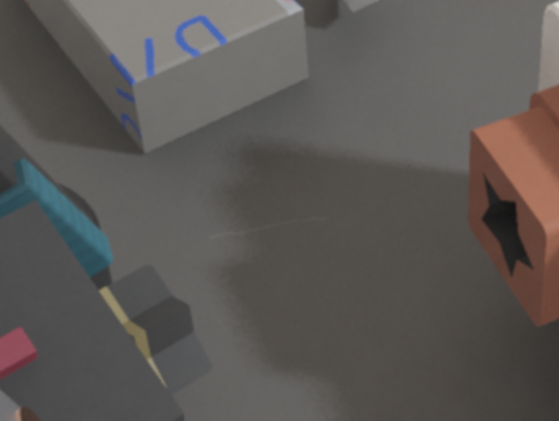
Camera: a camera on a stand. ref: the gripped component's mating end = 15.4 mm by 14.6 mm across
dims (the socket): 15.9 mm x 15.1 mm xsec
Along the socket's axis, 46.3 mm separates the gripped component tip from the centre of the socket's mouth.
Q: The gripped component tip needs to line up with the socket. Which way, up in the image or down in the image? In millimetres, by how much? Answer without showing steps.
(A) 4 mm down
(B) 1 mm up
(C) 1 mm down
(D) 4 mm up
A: A
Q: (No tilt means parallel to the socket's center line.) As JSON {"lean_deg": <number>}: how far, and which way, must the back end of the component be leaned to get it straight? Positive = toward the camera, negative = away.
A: {"lean_deg": -7.5}
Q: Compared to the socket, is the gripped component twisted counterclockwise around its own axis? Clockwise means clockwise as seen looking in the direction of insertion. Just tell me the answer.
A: No
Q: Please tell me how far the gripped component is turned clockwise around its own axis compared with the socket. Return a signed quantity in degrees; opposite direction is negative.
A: 12.2
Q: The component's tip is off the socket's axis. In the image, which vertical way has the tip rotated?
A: Up
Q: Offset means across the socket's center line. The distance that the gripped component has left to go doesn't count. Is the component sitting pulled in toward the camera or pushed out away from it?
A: Pulled in toward the camera, 5 mm.
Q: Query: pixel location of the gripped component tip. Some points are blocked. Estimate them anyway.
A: (179, 319)
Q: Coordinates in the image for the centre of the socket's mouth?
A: (504, 228)
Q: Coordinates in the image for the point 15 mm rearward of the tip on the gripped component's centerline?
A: (71, 382)
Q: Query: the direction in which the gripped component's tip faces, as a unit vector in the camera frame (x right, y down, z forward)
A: [0.79, -0.42, 0.46]
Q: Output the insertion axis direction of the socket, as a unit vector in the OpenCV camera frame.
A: [0.90, -0.29, 0.32]
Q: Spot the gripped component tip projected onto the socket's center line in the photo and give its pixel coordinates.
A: (184, 349)
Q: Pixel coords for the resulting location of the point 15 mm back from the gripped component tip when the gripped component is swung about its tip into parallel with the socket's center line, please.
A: (61, 363)
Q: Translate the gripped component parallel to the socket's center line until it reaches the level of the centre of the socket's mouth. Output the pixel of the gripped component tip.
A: (506, 197)
